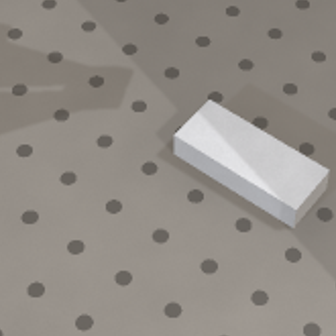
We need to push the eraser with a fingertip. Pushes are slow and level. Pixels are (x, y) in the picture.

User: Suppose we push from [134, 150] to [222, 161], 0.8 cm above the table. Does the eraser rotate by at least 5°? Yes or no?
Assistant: Yes
